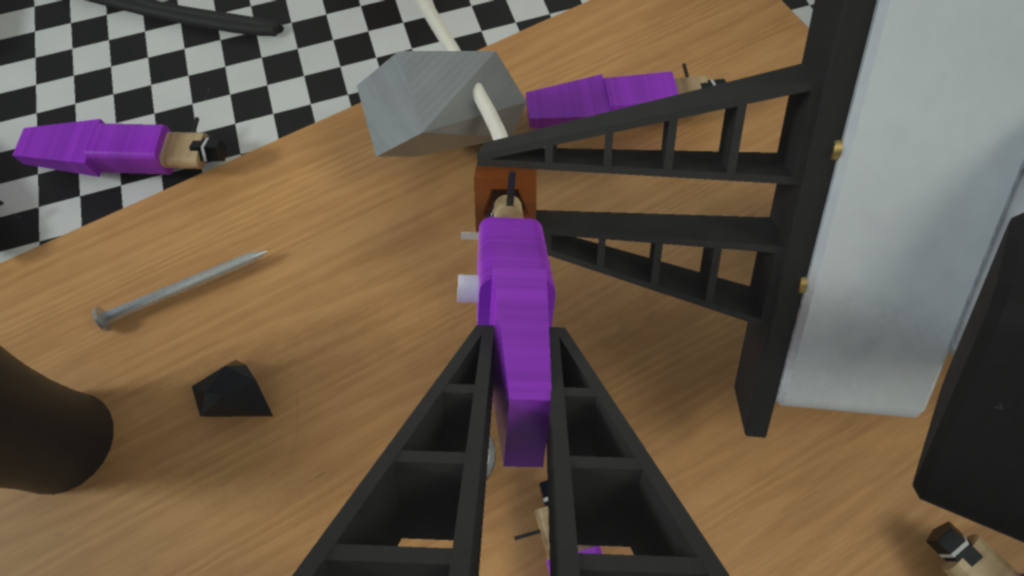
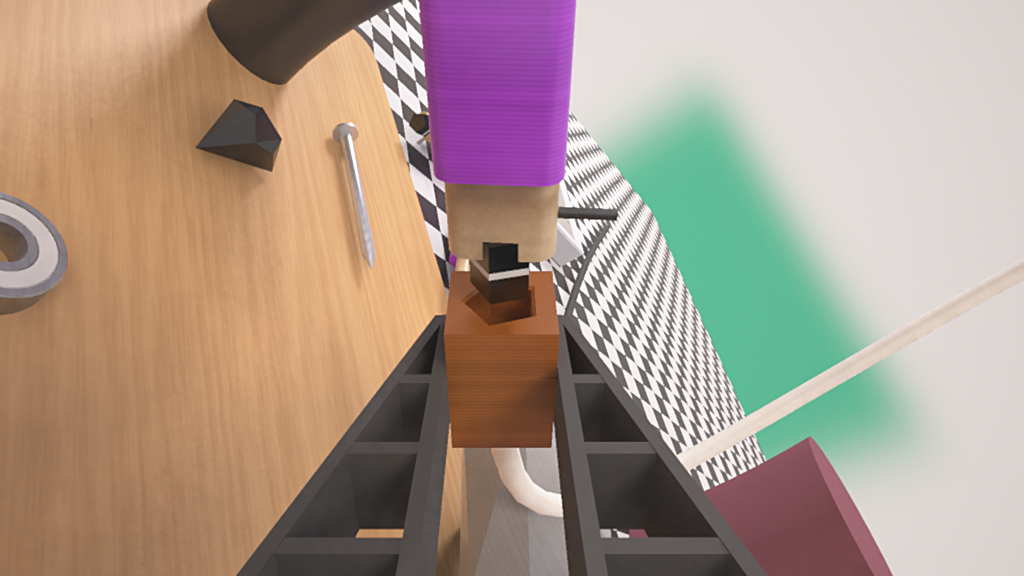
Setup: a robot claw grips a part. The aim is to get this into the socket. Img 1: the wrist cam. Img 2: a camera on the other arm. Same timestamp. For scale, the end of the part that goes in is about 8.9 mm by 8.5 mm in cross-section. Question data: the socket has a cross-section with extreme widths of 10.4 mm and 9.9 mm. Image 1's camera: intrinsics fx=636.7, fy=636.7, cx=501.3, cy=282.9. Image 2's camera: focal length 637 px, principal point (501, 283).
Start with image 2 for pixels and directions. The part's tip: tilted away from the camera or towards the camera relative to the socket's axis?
Away
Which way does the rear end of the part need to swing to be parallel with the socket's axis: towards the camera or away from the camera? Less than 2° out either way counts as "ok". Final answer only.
Away
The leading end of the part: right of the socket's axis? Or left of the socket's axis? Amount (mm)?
0 mm
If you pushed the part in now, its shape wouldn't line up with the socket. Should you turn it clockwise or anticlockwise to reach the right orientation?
Turn it anticlockwise.
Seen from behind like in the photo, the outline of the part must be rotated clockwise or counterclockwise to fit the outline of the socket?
counterclockwise
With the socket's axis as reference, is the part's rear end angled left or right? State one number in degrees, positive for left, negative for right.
0
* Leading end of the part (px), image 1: (505, 211)
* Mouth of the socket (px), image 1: (505, 207)
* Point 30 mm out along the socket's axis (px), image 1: (500, 264)
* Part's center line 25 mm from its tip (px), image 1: (510, 260)
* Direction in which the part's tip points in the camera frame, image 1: [-0.03, -0.50, 0.87]
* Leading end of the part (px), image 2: (502, 285)
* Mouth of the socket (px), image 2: (501, 300)
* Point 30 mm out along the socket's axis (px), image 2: (501, 100)
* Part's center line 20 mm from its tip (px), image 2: (501, 161)
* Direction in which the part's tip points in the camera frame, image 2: [0.01, 0.76, 0.65]
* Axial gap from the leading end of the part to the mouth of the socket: 3 mm
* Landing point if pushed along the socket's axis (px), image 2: (502, 301)
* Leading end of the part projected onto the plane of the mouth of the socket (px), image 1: (505, 207)
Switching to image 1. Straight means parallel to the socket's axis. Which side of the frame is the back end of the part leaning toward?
Right
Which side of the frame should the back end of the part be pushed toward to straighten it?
Left
